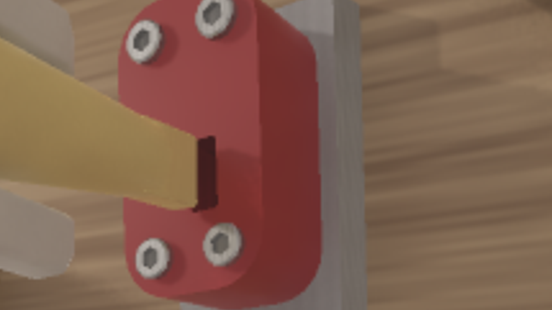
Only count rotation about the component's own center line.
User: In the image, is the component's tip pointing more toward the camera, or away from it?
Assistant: away
